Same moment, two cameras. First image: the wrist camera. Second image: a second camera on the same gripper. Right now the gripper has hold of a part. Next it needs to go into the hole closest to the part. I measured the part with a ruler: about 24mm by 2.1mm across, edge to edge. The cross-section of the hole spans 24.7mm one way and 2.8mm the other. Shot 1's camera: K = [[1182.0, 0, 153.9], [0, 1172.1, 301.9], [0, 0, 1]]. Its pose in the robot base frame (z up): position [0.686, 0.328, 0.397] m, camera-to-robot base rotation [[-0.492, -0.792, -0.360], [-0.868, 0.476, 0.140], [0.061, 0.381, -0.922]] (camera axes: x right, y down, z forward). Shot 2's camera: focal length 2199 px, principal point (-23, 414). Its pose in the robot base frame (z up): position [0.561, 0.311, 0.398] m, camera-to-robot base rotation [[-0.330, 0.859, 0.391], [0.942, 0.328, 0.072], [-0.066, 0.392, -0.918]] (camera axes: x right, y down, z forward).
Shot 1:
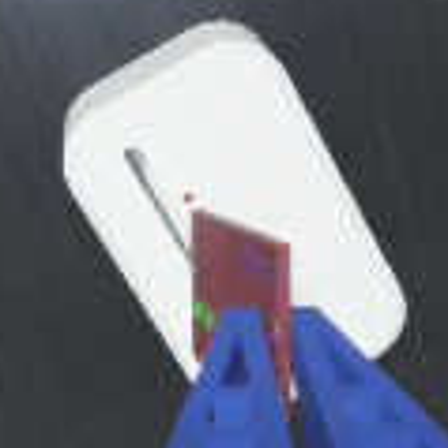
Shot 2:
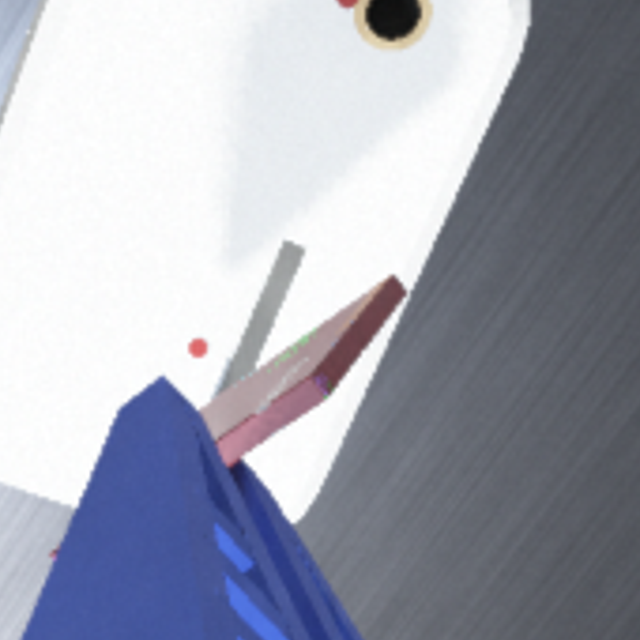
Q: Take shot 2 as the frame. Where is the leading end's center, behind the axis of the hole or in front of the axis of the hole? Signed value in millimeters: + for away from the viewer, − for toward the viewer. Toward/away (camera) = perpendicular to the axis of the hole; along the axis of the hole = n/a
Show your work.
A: Shot 2: leading end at (285, 363), hole at (241, 362)
Shot 1: leading end at (197, 284), hole at (165, 210)
Let g be the gap along the axis, d the offset away from shot 2's camera, and s the offset to the right in shot 2
s ≈ 3.7 mm
In shot 2 it looks 0.5 mm out along the axis: 0.37 g + 0.93 d - 0.02 s = 0.5
In shot 1 it looks 12.3 mm out along the axis: 0.32 g - 0.65 d + 0.69 s = 12.3
Solving: g = 17.5 mm, d = -6.4 mm
Answer: -6.4
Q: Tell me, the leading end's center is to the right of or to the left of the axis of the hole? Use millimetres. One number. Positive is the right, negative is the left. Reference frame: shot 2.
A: 3.7
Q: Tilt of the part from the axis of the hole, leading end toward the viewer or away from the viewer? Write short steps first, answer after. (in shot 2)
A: Leading end at (285, 363)
20 mm back along its center line: (226, 431)
If it were straight, that would be at (302, 462)
The difference has a component of 36.4 px toward the viewer
At about 12.27 px/mm, that's 36.4 / 12.27 = 3.0 mm
Its rear end leans asin(3.0 / 20) = 9° that way, so its leading end points away from the viewer
Answer: Away
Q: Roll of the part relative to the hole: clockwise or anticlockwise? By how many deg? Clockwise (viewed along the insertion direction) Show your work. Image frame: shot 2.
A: Across its leading end, its midline runs from (277, 352) to (292, 373)
Matched to the hole, that would run from (273, 357) to (296, 368)
So it's rolled about 30° clockwise
Answer: Clockwise, 30°
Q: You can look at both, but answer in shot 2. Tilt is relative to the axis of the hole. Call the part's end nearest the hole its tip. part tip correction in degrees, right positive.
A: -15
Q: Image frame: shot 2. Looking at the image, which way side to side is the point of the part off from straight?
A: Right
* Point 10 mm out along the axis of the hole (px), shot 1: (170, 229)
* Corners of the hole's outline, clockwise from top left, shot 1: (121, 152), (136, 143), (208, 265), (194, 273)
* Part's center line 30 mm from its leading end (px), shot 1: (277, 331)
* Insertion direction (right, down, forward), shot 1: [-0.06, -0.38, 0.92]
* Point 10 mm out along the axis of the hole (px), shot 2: (246, 405)
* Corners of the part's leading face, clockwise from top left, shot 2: (167, 430), (394, 270), (409, 291), (182, 449)
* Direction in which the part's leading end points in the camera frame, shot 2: [0.35, -0.28, 0.90]
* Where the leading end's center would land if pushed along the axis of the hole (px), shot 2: (273, 290)
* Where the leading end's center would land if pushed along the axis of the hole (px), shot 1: (187, 246)
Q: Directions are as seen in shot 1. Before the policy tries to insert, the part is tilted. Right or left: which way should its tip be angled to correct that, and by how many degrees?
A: Right, 17 degrees
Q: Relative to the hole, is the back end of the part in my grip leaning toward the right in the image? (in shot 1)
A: Yes
